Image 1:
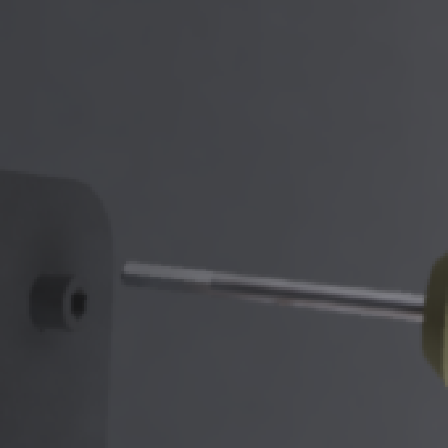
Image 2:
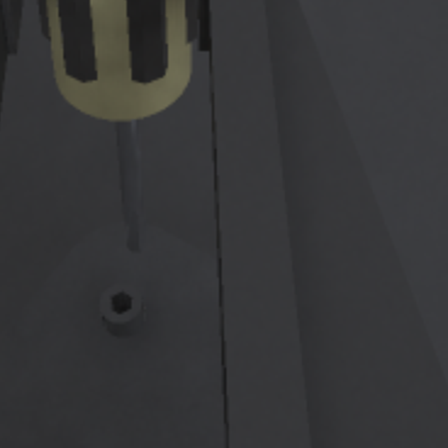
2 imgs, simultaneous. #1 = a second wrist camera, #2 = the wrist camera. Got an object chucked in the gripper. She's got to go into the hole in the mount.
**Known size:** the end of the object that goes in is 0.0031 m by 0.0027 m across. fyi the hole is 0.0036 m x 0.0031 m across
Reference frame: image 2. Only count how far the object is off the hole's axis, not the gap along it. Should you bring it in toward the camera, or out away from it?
In toward the camera
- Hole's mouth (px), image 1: x=78, y=303
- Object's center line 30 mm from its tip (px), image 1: x=390, y=304
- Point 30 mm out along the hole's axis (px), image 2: x=85, y=173
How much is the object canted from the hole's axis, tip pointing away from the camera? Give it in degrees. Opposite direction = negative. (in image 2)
-0.1
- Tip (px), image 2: x=136, y=244
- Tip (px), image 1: x=126, y=273
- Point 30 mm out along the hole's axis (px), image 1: x=354, y=319
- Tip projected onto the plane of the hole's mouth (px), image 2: x=137, y=248
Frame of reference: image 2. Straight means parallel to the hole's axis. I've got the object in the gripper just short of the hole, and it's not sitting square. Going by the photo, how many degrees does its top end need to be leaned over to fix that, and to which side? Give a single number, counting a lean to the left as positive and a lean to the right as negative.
5.6°
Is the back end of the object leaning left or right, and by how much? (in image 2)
Right, 5.6°
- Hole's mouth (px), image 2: x=120, y=302
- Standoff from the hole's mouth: 1 mm
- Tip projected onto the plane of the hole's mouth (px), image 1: x=118, y=272
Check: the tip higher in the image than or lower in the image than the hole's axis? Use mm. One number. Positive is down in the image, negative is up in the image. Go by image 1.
-4
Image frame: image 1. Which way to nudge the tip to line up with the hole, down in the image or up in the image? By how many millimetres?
Down, 4 mm
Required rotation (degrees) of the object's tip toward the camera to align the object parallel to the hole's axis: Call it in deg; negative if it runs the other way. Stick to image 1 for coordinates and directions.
-4.5
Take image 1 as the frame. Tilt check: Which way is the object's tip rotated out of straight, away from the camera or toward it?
The tip is rotated 4.5° toward the camera.
